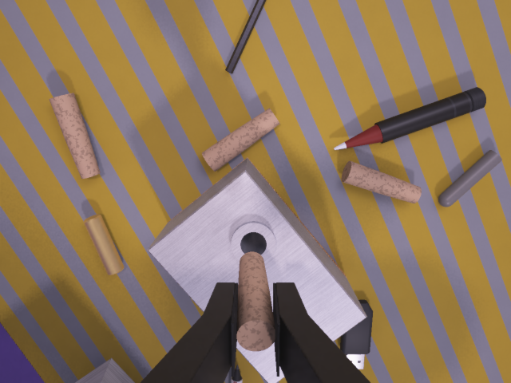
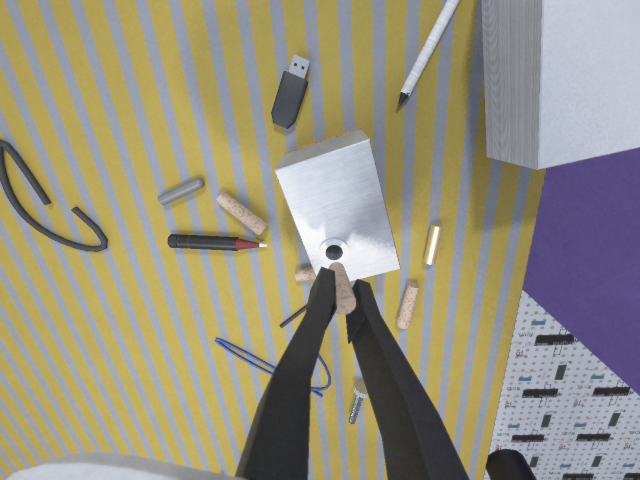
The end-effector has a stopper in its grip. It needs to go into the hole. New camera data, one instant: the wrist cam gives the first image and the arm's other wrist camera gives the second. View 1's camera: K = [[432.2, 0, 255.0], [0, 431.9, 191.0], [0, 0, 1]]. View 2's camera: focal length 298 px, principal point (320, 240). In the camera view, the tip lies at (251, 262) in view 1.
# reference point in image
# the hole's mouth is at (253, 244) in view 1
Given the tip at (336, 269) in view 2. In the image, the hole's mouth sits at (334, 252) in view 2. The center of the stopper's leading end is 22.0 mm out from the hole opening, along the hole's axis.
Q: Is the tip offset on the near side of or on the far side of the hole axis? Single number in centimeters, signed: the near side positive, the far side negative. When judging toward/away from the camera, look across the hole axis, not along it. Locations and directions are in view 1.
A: -0.06
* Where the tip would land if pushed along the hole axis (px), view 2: (335, 252)
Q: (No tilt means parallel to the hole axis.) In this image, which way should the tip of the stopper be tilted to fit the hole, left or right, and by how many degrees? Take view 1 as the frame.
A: Right, 3 degrees
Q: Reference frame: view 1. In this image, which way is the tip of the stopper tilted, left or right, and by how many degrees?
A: Left, 3 degrees
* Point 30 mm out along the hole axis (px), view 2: (335, 277)
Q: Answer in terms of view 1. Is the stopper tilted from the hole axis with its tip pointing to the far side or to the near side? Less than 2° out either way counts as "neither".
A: Near side
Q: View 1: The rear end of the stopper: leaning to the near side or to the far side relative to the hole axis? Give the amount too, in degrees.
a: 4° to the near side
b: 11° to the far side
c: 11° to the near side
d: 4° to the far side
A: b
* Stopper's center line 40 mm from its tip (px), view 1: (255, 327)
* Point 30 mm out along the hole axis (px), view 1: (253, 268)
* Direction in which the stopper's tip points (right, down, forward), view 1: [-0.04, -0.38, 0.92]
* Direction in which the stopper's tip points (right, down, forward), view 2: [-0.02, -0.27, 0.96]
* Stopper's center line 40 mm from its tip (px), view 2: (342, 299)
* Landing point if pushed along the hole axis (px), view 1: (252, 245)
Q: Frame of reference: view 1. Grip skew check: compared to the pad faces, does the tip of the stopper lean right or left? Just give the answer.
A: Left
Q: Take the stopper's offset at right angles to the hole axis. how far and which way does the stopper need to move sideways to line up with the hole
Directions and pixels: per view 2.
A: 0.8 mm left
